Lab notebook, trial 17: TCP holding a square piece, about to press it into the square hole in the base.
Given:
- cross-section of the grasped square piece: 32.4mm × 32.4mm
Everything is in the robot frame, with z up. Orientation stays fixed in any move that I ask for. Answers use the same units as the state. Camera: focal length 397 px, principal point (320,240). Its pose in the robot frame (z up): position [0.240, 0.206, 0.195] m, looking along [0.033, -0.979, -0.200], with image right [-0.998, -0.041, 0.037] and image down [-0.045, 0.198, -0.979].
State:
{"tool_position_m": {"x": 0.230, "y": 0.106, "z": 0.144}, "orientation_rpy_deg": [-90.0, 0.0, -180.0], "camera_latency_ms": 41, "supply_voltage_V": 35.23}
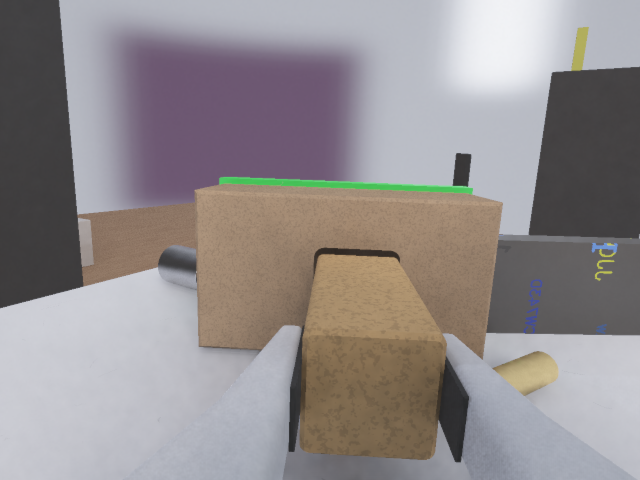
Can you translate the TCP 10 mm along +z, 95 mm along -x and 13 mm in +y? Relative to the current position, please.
{"x": -0.095, "y": 0.013, "z": 0.010}
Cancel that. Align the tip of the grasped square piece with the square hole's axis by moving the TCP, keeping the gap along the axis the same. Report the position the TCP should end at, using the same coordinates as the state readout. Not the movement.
{"x": 0.230, "y": 0.106, "z": 0.143}
